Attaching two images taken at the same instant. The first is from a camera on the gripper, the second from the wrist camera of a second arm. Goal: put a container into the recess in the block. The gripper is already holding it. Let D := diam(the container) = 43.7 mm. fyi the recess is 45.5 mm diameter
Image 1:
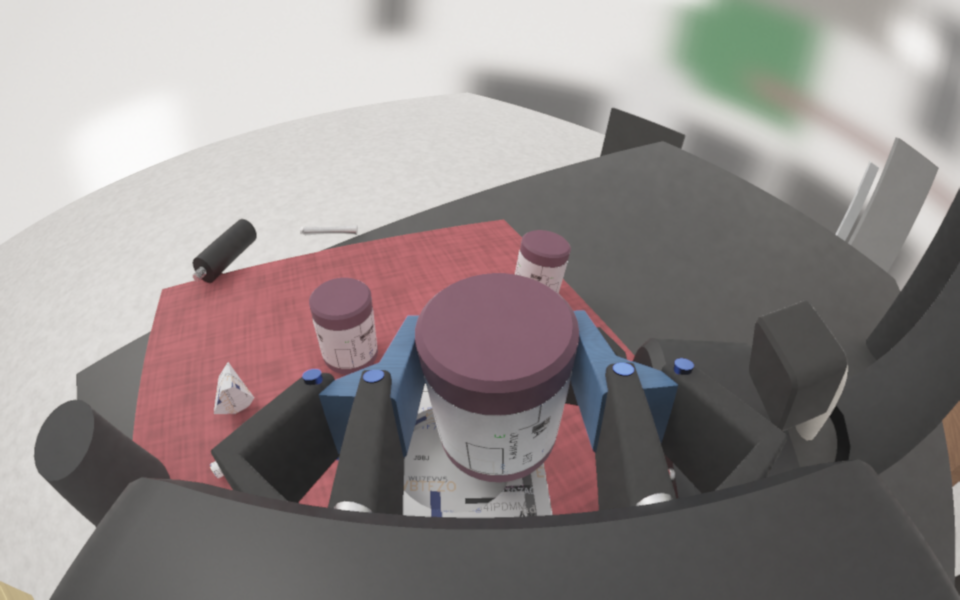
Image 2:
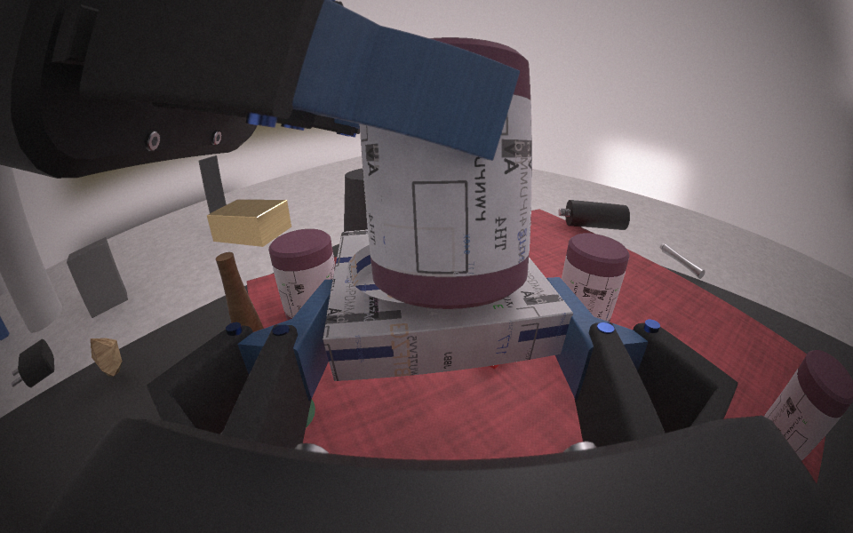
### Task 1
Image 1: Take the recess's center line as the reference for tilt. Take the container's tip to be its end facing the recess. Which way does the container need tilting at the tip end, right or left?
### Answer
Left
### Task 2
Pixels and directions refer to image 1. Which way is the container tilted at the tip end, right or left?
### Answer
Right
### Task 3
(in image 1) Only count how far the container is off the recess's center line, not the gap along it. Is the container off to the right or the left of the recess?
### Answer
It's off to the right.
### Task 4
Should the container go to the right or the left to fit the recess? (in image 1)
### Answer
It should go to the left.
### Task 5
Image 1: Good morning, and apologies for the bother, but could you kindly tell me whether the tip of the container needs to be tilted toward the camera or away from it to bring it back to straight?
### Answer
Toward
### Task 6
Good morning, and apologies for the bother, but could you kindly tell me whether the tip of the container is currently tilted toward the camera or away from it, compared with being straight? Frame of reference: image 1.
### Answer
Away
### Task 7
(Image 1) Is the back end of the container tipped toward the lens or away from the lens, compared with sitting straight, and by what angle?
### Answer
Toward the lens, 3°
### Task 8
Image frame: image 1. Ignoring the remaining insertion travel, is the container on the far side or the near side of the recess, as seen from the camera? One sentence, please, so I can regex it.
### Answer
It is on the far side.
